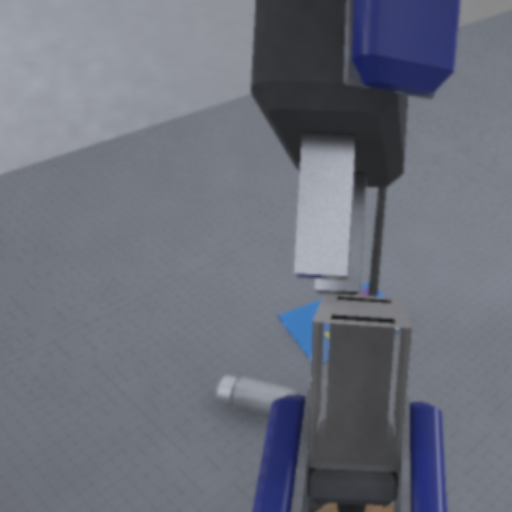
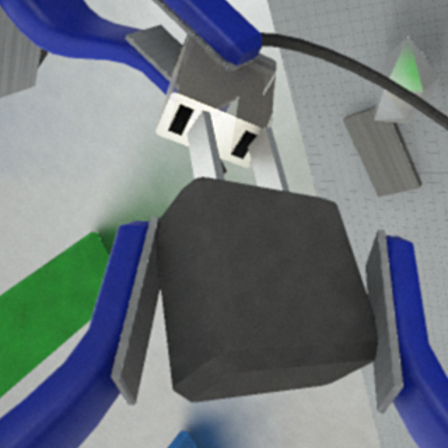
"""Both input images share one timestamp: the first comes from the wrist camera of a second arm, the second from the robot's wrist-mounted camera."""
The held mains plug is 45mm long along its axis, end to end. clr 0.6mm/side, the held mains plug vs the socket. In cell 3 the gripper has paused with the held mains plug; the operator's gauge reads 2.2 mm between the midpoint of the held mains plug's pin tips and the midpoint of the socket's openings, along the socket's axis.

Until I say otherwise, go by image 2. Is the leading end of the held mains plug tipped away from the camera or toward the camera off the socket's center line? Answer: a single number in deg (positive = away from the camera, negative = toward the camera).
-4

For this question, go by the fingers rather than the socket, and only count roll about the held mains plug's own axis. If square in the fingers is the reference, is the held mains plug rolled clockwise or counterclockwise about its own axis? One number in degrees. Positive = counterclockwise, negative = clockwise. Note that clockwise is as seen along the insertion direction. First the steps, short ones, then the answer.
Across its leading end, its midline runs from (194, 119) to (262, 137)
Square in the fingers, that would run from (190, 134) to (268, 123)
So it's rolled about 31° clockwise
=> -31

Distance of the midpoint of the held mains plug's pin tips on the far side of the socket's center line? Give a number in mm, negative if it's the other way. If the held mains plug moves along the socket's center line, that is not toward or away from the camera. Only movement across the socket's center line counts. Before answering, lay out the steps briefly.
Image 2: leading end at (229, 128), socket at (213, 133)
Image 1: leading end at (330, 287), socket at (363, 308)
Let g be the gap along the axis, d the offset away from image 2's camera, and s the offset to the right in image 2
s ≈ 2.8 mm
In image 2 it looks -1.4 mm out along the axis: 0.7 g + 0.72 d - 0.02 s = -1.4
In image 1 it looks -4.5 mm across the axis (right is positive): 0.97 d - 0.25 s = -4.5
Solving: g = 2.1 mm, d = -3.9 mm
=> -3.9

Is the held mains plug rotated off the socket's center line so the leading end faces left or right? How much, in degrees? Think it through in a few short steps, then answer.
Leading end at (229, 128)
30 mm back along its center line: (264, 278)
If it were straight, that would be at (207, 271)
The difference has a component of 58.9 px right
At about 6.77 px/mm, that's 58.9 / 6.77 = 8.7 mm
Its back end leans asin(8.7 / 30) = 17° that way, so its leading end points left
=> Left, 17 degrees

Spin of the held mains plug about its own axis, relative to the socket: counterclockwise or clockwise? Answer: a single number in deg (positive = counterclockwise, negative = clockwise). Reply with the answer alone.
-6

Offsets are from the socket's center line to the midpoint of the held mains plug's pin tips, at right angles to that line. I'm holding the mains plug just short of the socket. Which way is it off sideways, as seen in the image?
Right.

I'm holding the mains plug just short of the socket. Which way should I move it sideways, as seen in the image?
Left.

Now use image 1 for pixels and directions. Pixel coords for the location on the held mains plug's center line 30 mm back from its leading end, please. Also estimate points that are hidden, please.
(343, 56)

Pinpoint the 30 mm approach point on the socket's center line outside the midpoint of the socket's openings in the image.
(379, 45)

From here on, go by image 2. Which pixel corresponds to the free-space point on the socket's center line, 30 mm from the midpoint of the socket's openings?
(187, 269)

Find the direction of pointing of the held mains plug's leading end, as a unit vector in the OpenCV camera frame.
[-0.25, -0.84, 0.48]

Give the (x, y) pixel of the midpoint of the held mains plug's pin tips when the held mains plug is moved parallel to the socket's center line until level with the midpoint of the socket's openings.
(231, 120)

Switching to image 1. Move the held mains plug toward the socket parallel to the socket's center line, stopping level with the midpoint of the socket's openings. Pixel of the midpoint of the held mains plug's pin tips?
(329, 303)

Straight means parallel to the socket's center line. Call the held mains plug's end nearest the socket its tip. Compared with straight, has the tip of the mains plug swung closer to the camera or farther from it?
closer
